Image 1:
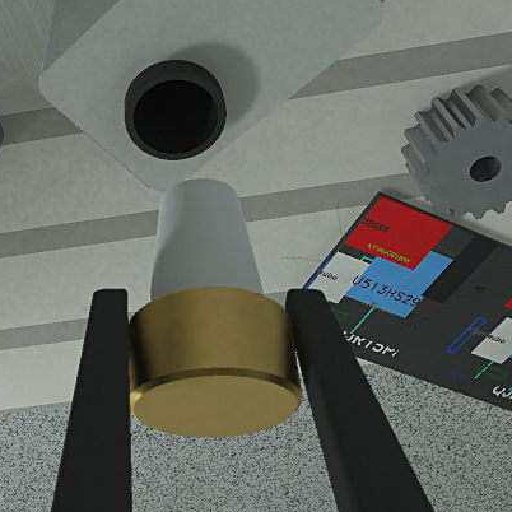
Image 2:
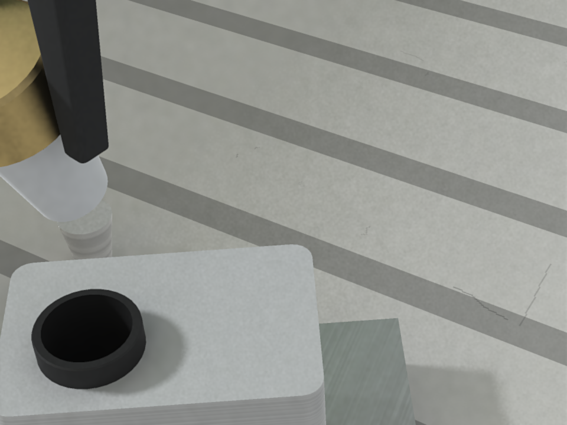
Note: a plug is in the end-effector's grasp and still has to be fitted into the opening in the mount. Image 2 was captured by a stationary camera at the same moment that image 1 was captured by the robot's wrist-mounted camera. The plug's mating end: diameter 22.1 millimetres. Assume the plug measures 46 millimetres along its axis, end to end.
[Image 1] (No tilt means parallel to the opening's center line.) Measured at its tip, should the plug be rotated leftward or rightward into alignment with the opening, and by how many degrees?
Leftward, 3.8°
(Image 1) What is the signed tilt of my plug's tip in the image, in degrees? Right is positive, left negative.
3.8°
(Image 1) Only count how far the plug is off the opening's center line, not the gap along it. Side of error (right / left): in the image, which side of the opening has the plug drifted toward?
Right
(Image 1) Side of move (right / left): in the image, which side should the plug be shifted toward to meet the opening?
Left
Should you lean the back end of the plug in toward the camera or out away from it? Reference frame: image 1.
toward
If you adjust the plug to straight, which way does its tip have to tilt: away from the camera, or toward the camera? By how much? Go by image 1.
Away from the camera, 17.7 degrees
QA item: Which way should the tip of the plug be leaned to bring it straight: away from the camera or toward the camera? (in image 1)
The tip should be leaned 17.7° away from the camera.
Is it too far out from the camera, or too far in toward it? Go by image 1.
Too far in toward the camera, 2.9 mm.
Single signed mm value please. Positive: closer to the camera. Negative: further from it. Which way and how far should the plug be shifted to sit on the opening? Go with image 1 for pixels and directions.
-2.9
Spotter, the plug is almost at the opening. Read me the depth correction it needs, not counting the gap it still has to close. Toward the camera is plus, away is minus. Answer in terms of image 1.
-2.9 mm
